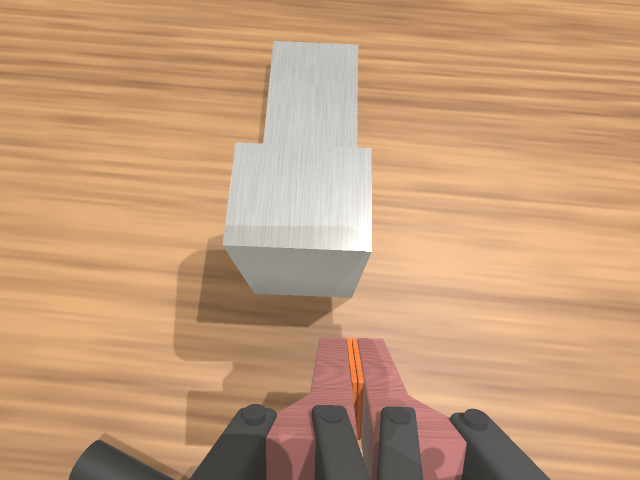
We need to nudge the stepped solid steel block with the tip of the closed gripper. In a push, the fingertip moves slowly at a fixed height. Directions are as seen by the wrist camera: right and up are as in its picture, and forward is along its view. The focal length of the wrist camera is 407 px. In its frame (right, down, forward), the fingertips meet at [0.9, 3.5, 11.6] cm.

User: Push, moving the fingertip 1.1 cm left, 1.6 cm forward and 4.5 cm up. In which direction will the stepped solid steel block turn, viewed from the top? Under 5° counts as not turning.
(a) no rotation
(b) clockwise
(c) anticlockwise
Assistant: a
